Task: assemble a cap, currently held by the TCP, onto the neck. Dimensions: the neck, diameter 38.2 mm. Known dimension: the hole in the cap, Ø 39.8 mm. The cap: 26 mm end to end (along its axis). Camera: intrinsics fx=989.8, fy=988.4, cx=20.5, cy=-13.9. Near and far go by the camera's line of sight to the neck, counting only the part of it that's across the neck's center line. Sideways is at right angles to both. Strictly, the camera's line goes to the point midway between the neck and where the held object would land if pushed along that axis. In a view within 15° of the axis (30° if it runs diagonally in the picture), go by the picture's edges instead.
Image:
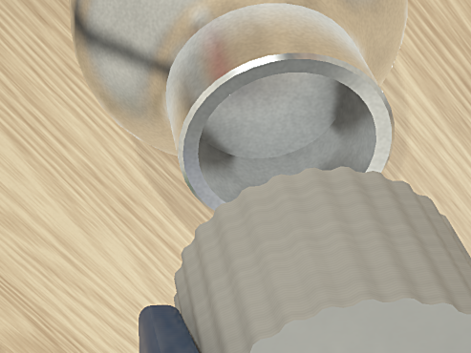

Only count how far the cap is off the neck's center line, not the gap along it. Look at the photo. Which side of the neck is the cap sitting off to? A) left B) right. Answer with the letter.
A

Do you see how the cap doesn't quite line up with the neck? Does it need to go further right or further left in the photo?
It needs to go further right.

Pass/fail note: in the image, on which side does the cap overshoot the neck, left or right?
Left

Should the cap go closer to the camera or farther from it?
Closer

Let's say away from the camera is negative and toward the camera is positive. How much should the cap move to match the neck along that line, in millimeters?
+3.4 mm

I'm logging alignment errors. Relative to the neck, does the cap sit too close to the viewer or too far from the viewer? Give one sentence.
It sits too far from the viewer.
